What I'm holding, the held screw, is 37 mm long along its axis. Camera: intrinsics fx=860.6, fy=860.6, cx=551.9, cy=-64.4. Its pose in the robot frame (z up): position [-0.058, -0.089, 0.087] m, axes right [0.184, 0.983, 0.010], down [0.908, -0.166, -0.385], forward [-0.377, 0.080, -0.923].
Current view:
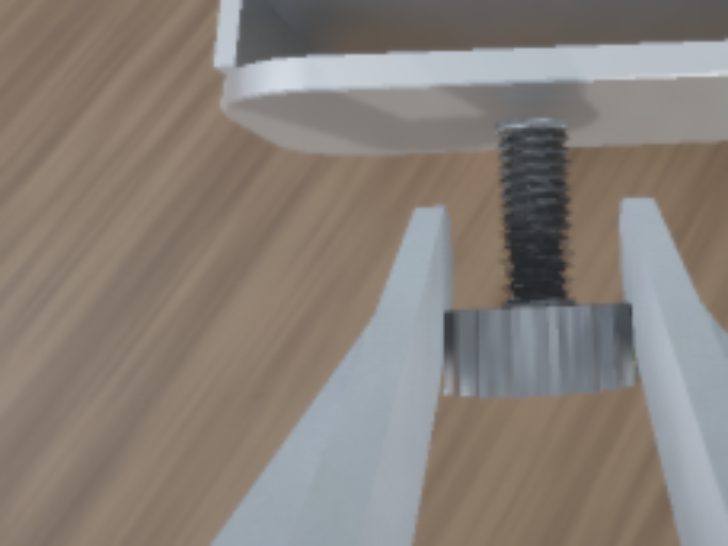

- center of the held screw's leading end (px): (532, 127)
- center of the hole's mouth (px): (530, 124)
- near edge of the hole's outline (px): (529, 117)
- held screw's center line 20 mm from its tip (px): (536, 259)
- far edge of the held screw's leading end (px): (532, 133)
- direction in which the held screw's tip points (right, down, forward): [-0.04, -0.92, 0.38]
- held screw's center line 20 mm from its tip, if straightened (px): (536, 259)
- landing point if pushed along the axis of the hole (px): (532, 113)
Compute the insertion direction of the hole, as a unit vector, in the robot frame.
[-0.99, 0.14, 0.00]
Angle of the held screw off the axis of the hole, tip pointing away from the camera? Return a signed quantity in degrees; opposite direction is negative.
0
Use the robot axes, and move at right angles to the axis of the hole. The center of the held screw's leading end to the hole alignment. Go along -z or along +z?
-z
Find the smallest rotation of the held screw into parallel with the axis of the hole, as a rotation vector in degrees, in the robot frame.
[0, 0, 0]
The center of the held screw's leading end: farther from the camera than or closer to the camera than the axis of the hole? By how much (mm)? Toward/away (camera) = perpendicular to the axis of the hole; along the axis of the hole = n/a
Can't tell exactly from this view: probably between 21.0 mm closer and 8.0 mm closer. I'd look again from closer, or from another side.
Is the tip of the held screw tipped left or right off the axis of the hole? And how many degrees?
0°
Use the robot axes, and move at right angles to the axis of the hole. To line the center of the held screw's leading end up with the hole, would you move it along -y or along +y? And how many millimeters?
0.5 mm -y
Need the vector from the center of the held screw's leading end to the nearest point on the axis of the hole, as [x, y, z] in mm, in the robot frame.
[-0.1, -0.5, -10.2]
